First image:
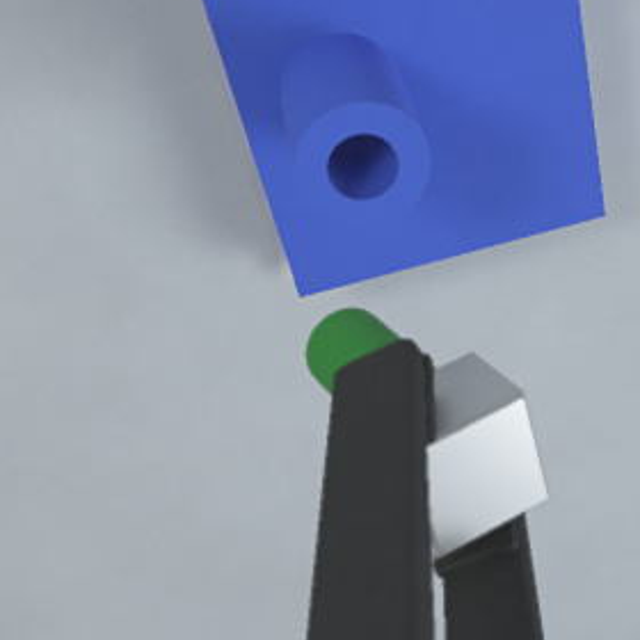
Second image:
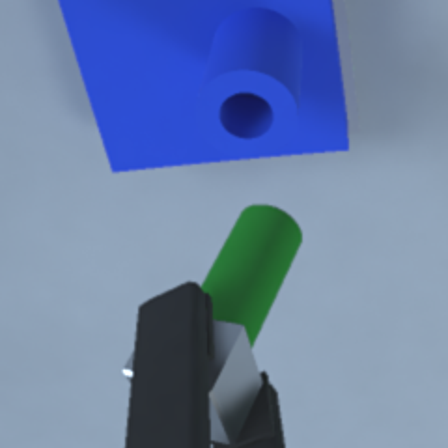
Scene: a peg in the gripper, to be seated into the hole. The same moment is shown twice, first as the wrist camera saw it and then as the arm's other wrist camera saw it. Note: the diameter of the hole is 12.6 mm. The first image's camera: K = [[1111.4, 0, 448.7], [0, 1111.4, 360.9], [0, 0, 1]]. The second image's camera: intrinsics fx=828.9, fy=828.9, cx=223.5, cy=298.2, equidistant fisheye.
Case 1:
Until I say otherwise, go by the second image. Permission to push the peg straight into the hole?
No. Tilt the peg's rear end 16° to the right and 11° toward the viewer, pivoting on its tip. Shift the peg 8.3 mm to the left and 6.1 mm away from the viewer. Then push it straight in.
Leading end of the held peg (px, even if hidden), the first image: [343, 346]
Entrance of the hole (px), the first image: [363, 167]
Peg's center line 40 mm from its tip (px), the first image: [477, 473]
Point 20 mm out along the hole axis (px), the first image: [378, 220]
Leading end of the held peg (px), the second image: [272, 225]
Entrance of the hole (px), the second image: [246, 116]
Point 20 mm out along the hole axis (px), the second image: [237, 164]
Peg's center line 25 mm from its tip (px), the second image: [219, 330]
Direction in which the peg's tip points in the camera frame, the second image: [0.38, -0.74, 0.55]
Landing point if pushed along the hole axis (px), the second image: [285, 98]
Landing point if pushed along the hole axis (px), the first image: [314, 199]
